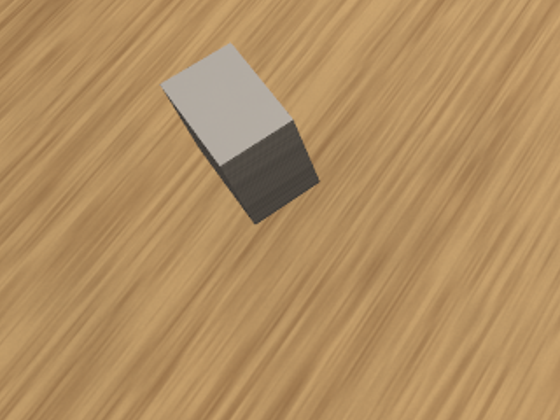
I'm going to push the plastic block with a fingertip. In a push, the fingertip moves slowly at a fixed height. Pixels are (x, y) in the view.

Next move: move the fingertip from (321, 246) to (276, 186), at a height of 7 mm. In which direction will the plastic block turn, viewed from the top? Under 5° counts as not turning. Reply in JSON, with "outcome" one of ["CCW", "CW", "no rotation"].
{"outcome": "no rotation"}
